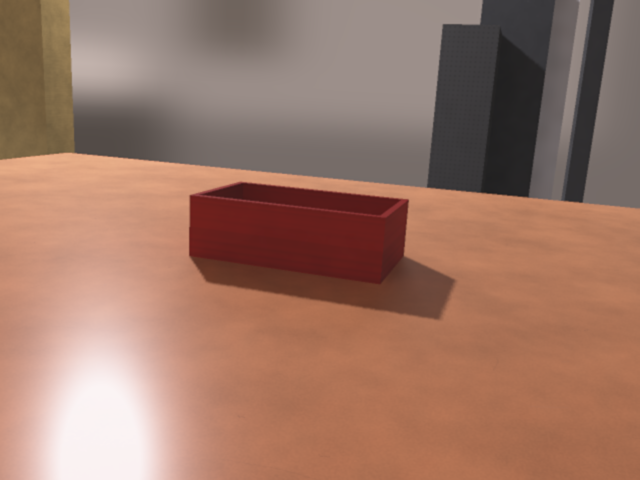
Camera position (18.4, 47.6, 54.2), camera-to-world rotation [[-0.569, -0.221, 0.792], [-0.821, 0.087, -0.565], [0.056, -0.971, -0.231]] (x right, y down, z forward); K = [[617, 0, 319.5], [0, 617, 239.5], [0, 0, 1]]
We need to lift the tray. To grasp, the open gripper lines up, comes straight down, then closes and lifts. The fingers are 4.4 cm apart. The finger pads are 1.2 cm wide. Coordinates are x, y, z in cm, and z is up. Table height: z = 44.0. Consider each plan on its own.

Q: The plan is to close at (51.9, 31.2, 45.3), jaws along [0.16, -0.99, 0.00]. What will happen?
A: It's held firmly, and lifts cleanly.

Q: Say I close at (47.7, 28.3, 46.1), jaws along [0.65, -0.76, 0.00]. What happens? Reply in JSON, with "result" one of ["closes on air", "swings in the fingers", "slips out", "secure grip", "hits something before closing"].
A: {"result": "secure grip"}
